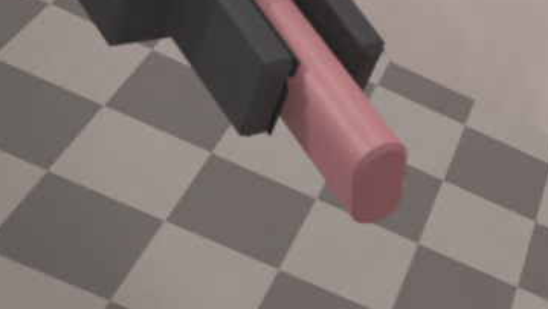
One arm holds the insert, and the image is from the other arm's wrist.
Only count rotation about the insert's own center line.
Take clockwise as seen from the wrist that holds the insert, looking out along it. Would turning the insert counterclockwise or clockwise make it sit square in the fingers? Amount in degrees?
Counterclockwise, 14 deg

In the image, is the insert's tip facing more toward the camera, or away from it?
Toward

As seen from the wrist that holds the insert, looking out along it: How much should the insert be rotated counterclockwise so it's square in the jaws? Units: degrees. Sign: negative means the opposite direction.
14

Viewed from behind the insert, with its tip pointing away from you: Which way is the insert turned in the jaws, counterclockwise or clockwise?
Clockwise
